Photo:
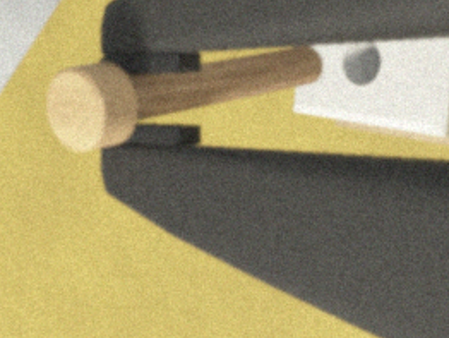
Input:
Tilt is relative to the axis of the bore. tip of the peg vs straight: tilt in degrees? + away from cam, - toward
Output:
+7°
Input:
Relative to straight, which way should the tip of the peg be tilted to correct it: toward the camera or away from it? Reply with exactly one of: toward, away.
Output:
toward
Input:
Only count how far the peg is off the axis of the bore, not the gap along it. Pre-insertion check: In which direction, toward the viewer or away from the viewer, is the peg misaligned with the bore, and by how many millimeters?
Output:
Away from the viewer, 3.6 mm
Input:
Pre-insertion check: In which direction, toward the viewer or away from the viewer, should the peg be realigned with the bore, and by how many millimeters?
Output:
Toward the viewer, 3.6 mm
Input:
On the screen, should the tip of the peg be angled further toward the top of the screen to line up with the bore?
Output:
No
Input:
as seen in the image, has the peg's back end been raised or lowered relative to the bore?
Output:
it's been lowered.
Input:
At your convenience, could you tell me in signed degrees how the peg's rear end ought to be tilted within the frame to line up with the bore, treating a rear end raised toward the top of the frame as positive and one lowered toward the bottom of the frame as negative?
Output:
+7°
